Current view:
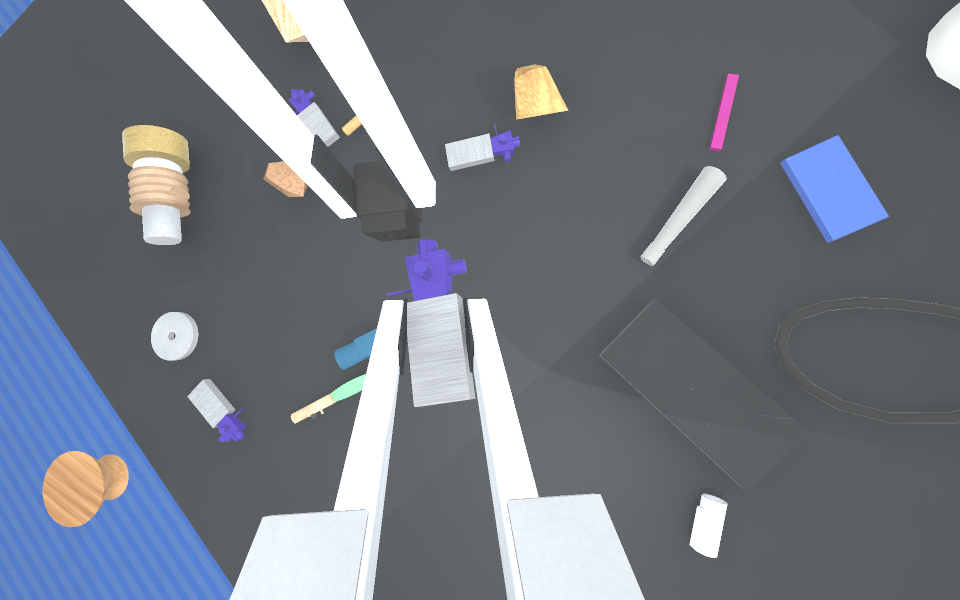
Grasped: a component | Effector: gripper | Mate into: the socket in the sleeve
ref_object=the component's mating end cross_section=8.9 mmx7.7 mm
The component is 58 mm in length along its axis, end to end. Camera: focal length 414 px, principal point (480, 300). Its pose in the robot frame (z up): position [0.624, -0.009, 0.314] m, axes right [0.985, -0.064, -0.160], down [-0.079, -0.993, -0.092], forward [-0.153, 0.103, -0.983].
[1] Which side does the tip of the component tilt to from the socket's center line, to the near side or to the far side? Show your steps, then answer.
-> If it were straight, the component would be seen about 80° from end-on
It's seen about 67° from end-on
Its back end leans 80 - 67 = 13° to the near side, so its tip points to the far side
=> far side
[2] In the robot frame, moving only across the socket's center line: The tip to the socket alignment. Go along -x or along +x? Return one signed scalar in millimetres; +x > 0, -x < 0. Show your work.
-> Move right ≈ -12.3 mm, along [0.95, 0.02, -0.31]
Move to the far side ≈ 1.1 mm, along [-0.31, 0.07, -0.95]
x: -12.3 × 0.95 + 1.1 × -0.31 = -12.0 mm
=> -12.0
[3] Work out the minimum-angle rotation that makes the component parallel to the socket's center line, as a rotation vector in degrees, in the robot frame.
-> [12, 0, -6]
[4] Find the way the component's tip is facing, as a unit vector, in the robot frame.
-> [-0.10, 0.99, -0.13]
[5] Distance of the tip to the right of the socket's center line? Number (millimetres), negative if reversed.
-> 12.3
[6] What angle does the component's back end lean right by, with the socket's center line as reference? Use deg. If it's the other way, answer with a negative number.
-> 2
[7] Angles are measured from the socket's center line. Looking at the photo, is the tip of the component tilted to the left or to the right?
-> To the left.
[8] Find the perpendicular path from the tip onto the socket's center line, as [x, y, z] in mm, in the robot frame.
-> [-12.1, -0.2, 2.8]
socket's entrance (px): (392, 235)
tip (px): (427, 243)
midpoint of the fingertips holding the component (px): (435, 310)
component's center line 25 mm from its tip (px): (434, 308)
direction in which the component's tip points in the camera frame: [-0.14, -0.96, 0.24]
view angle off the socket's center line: 79°
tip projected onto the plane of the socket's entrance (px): (426, 233)
